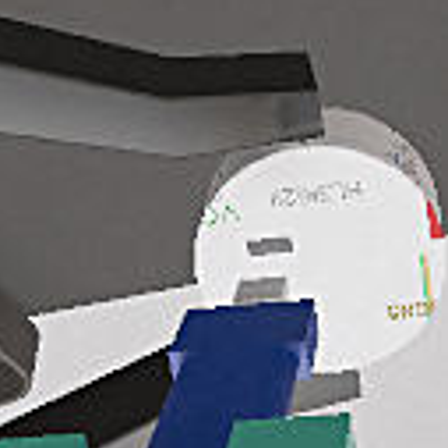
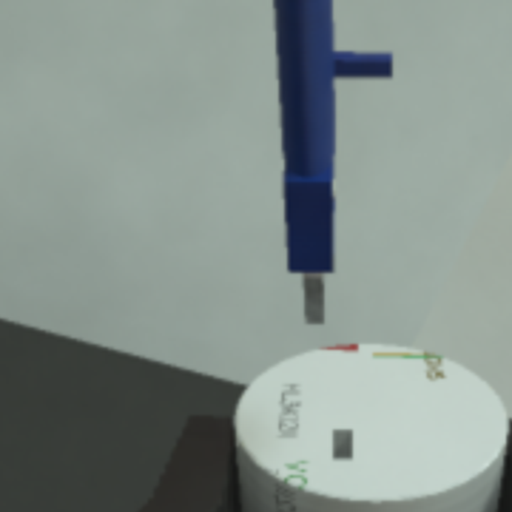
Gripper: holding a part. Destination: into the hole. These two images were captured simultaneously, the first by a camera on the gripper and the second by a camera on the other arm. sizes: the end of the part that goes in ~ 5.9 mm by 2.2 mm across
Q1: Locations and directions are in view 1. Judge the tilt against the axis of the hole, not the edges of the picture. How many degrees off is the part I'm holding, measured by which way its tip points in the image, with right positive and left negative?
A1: 5°
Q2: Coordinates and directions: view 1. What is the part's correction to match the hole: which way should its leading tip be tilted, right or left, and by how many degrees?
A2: Left, 5 degrees
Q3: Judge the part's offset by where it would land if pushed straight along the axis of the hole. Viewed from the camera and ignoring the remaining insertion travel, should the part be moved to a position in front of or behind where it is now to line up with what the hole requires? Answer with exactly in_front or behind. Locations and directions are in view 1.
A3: behind
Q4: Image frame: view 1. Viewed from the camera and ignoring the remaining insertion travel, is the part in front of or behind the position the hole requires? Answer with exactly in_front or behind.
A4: in_front
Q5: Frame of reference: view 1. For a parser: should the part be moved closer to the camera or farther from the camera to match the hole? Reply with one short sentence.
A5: It should be moved farther from the camera.
